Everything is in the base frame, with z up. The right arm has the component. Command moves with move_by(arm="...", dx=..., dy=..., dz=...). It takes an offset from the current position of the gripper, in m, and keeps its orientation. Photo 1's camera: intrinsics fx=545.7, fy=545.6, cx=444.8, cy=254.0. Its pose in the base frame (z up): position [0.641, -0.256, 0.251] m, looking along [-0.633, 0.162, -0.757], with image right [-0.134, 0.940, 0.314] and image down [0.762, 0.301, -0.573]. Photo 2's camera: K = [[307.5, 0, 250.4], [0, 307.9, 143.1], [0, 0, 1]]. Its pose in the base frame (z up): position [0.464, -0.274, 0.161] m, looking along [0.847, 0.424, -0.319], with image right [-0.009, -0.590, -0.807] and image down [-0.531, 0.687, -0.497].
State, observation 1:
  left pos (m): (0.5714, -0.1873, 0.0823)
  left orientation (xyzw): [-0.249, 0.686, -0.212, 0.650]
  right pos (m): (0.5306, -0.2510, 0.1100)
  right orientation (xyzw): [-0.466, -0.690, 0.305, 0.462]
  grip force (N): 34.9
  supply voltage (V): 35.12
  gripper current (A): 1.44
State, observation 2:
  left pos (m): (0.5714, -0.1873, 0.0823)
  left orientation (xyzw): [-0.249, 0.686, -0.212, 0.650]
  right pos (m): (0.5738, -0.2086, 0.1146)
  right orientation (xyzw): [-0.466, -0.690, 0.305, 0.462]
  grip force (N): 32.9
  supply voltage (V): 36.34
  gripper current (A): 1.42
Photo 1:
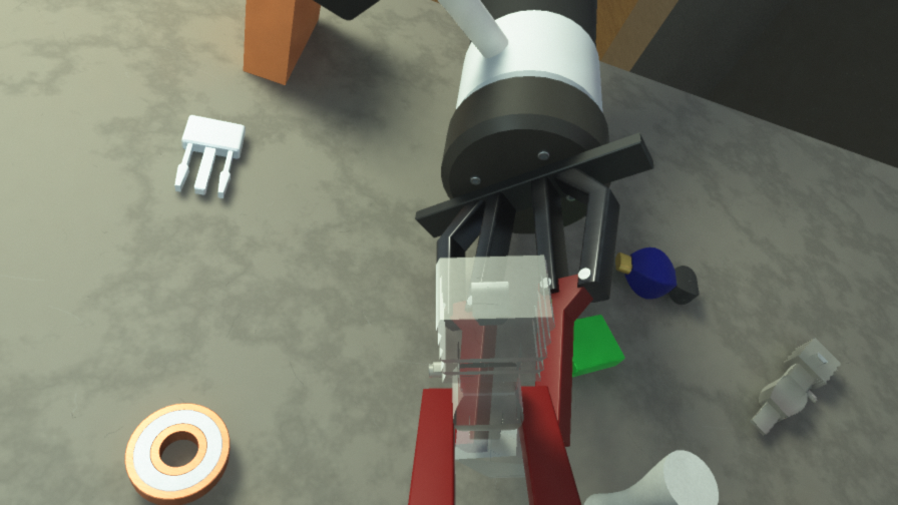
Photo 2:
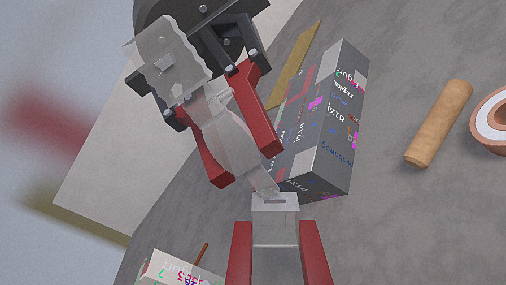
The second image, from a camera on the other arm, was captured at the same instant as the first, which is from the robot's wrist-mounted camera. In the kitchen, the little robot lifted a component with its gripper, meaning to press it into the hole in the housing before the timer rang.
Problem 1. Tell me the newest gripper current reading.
1.42 A
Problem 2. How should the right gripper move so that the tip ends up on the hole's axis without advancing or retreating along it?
move_by(arm="right", dx=-0.0017, dy=-0.0009, dz=-0.0009)
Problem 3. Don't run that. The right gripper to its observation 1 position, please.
move_by(arm="right", dx=-0.0432, dy=-0.0424, dz=-0.0046)
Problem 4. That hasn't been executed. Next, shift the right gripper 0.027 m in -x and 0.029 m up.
move_by(arm="right", dx=-0.0270, dy=0.0000, dz=0.0290)
